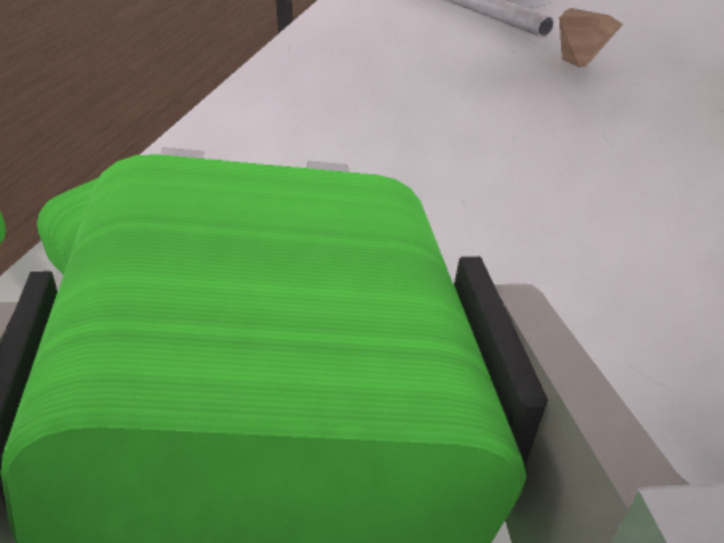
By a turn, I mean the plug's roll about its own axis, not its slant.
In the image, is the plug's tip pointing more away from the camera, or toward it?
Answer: away
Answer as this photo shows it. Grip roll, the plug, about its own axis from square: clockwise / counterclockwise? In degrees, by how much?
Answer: clockwise, 8 degrees
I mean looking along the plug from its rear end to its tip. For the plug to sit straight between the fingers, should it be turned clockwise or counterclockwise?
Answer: counterclockwise
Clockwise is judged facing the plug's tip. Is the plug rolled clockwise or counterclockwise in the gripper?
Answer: counterclockwise
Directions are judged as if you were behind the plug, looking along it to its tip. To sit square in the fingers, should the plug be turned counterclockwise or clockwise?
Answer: counterclockwise
